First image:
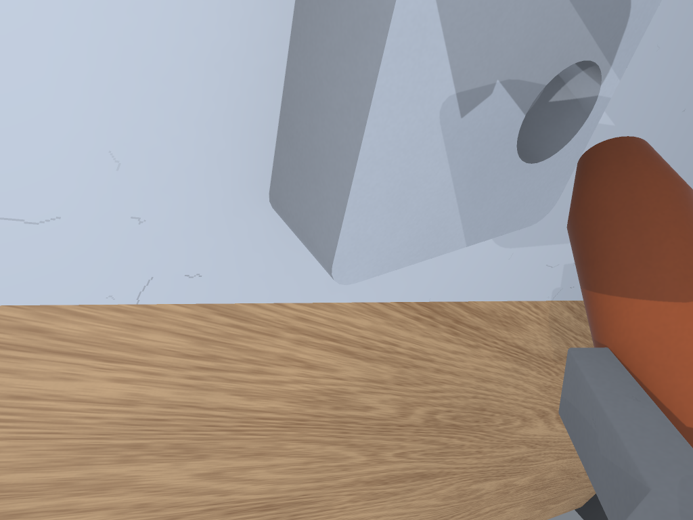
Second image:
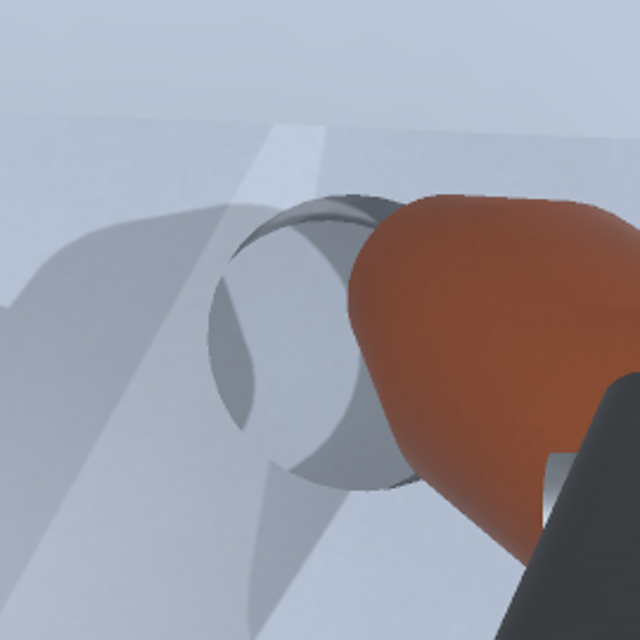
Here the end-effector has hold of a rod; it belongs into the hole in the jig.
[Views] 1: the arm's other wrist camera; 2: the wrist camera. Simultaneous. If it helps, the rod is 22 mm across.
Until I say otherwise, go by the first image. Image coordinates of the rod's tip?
(613, 159)
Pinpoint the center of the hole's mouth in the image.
(559, 114)
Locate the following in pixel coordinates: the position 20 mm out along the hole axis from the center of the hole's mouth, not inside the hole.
(642, 168)
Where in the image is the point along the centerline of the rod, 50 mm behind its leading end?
(688, 417)
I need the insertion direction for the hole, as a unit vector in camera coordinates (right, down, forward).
[-0.55, -0.62, 0.55]
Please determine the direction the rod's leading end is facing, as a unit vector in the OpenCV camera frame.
[-0.01, -0.87, 0.50]
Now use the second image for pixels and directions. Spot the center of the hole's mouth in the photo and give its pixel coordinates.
(361, 343)
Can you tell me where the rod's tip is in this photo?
(432, 284)
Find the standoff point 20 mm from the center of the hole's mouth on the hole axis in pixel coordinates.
(410, 312)
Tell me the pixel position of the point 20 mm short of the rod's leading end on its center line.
(589, 398)
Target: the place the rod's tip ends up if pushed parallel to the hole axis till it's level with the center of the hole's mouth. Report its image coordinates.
(398, 306)
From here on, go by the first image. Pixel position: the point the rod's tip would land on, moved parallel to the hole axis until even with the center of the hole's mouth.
(562, 126)
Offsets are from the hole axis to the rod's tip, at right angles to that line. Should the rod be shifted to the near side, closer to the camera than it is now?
Yes
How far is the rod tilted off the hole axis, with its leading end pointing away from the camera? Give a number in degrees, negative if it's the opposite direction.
20
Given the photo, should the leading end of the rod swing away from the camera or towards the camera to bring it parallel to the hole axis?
Towards
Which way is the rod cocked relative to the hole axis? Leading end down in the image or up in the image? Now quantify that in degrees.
Up, 29°
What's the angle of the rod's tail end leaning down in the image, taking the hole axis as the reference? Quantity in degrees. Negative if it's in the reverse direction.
29
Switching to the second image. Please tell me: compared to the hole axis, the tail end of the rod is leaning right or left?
Right
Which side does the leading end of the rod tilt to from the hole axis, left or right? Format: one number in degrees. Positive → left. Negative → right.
20
